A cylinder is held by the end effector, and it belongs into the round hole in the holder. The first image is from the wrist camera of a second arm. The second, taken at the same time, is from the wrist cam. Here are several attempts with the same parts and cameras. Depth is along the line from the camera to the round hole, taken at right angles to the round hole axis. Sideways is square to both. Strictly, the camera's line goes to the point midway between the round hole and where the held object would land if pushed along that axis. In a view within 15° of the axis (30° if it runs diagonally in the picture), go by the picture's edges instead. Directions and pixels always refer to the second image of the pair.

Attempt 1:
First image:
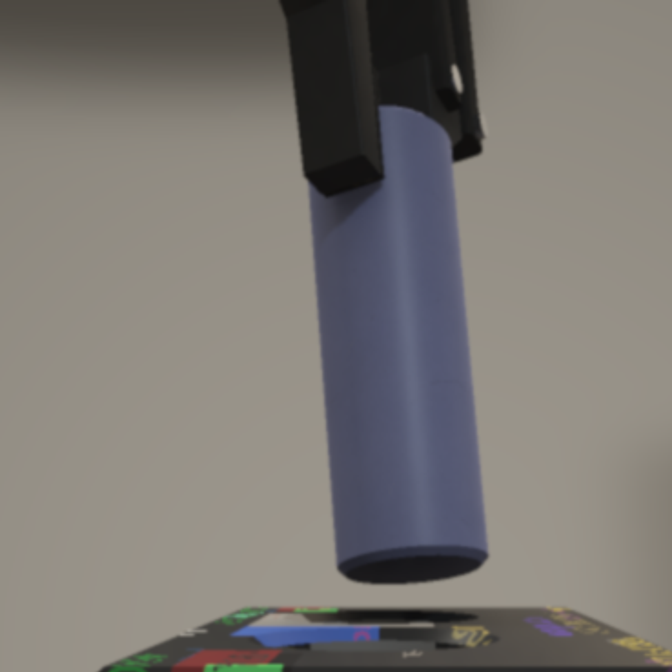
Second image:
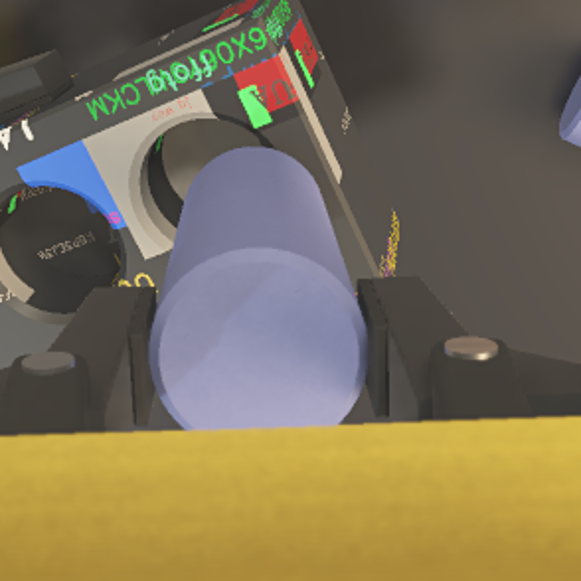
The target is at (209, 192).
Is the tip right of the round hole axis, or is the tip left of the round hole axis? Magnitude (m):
0.0085 m right
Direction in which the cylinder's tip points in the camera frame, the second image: [0.01, -0.23, 0.97]

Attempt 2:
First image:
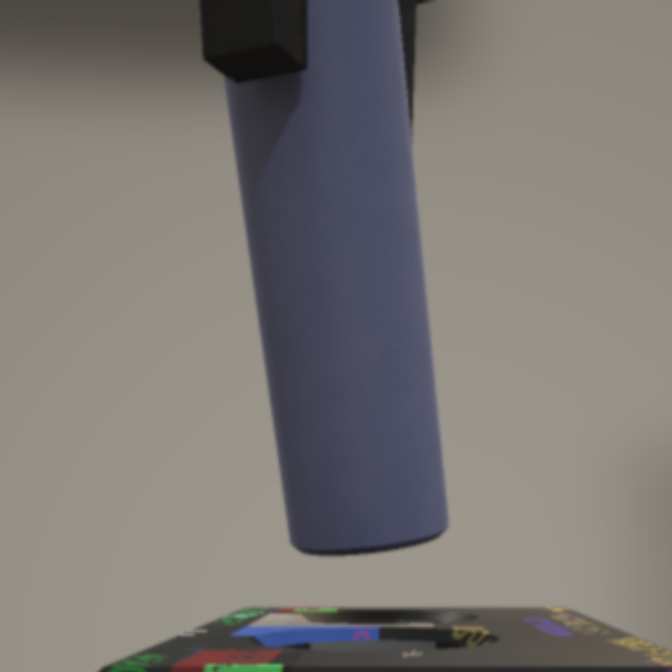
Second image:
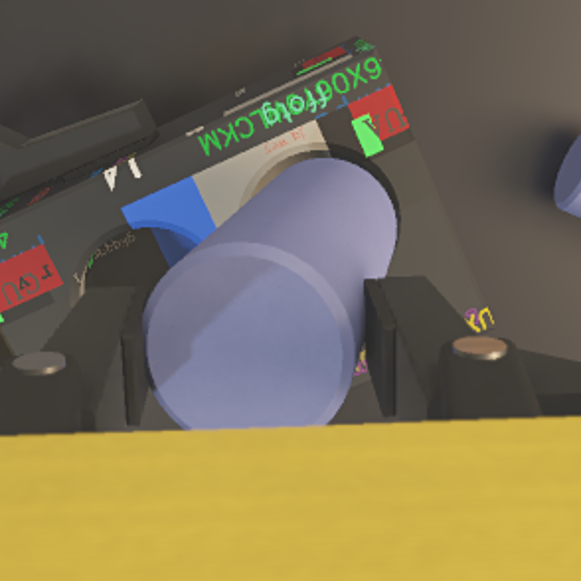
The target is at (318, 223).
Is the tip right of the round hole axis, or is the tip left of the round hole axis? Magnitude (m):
0.0004 m right
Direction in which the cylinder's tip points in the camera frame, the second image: [0.20, -0.19, 0.96]

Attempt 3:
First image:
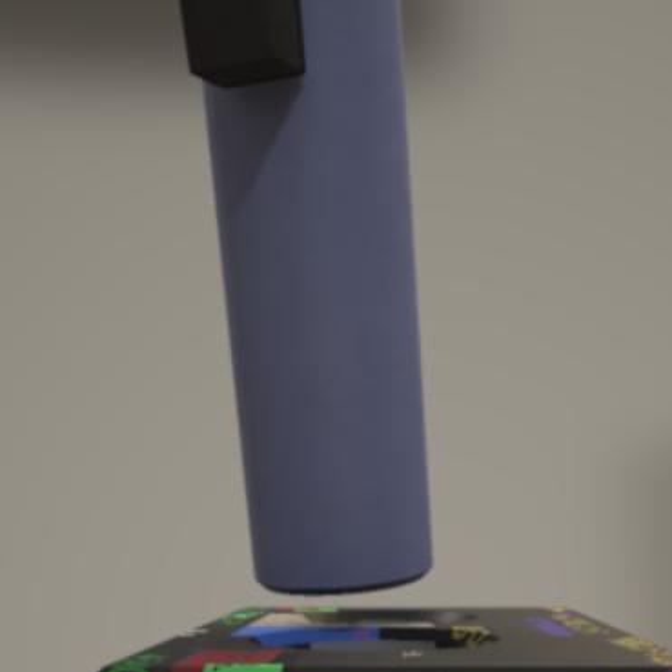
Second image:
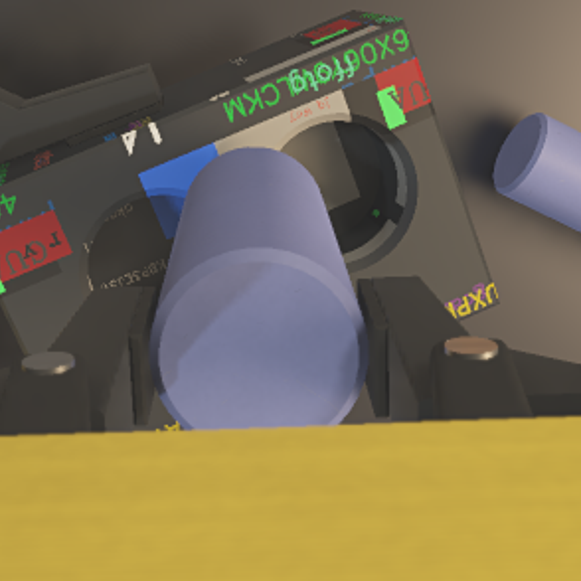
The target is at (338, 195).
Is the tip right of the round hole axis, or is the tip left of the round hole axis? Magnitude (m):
0.0161 m left
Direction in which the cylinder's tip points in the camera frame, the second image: [0.01, -0.23, 0.97]

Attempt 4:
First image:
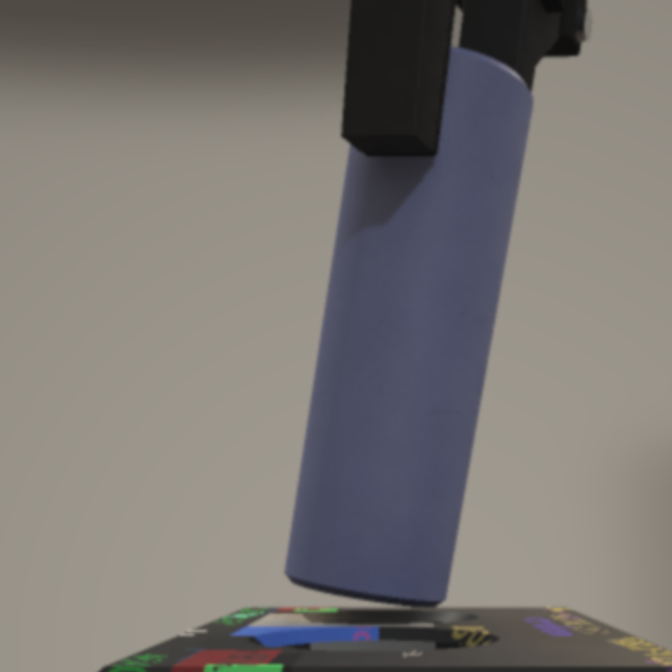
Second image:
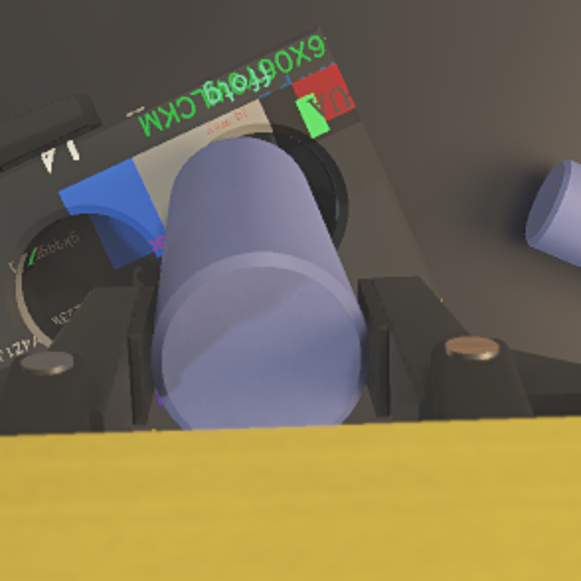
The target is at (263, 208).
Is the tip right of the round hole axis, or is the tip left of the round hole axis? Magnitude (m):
0.0040 m left
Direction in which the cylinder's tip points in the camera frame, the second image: [-0.03, -0.26, 0.97]

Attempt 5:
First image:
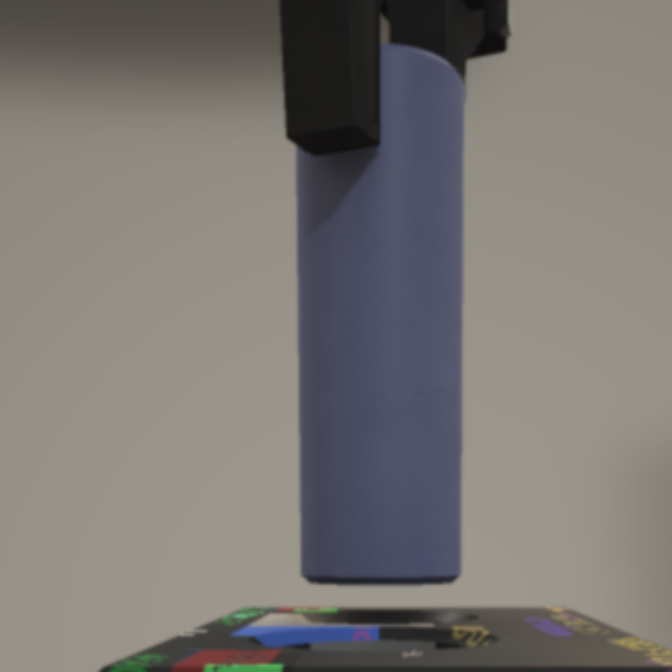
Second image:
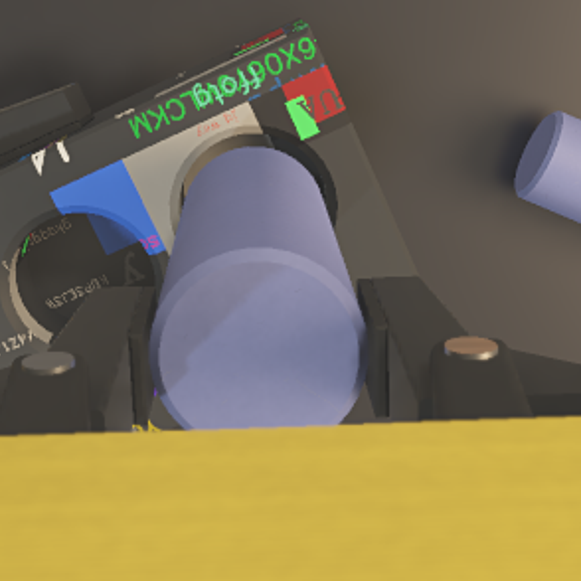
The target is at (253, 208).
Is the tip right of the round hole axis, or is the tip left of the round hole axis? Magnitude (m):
0.0000 m
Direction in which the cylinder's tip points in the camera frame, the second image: [0.01, -0.23, 0.97]
